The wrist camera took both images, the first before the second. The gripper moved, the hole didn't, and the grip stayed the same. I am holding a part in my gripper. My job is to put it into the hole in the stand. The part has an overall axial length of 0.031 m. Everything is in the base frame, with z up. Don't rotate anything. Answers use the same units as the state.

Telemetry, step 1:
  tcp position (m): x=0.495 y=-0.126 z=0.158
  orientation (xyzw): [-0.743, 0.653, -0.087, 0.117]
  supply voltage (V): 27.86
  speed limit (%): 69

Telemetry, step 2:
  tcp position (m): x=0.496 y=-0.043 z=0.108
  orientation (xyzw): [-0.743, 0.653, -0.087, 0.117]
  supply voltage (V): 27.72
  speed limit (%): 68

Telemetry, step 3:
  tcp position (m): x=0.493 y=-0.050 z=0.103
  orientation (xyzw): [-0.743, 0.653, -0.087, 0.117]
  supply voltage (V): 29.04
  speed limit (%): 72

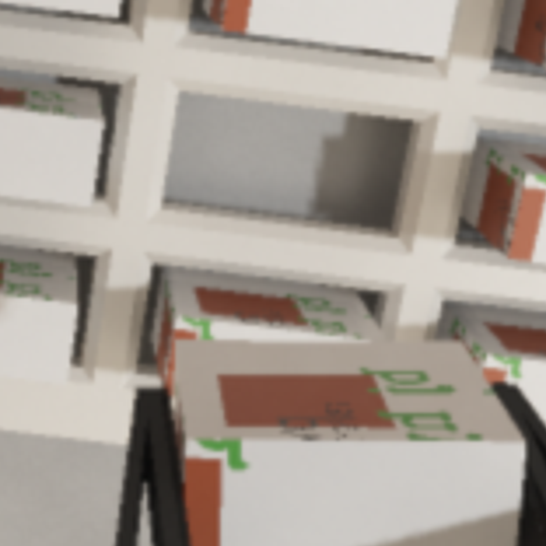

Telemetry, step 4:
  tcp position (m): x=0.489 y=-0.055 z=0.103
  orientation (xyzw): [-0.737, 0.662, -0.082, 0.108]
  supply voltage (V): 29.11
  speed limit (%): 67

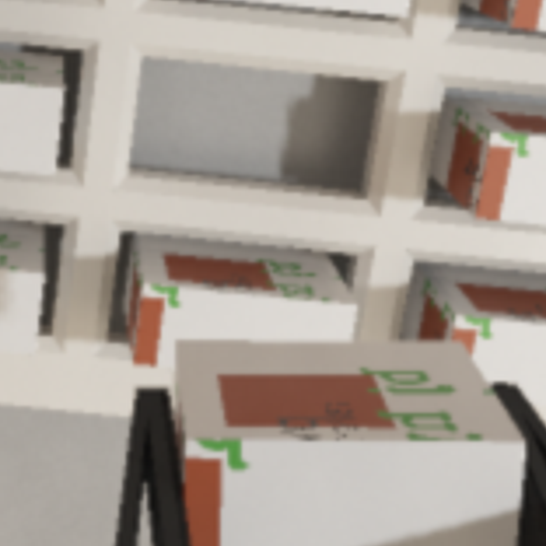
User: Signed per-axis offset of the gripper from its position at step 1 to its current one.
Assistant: x=-0.006 y=0.071 z=-0.055
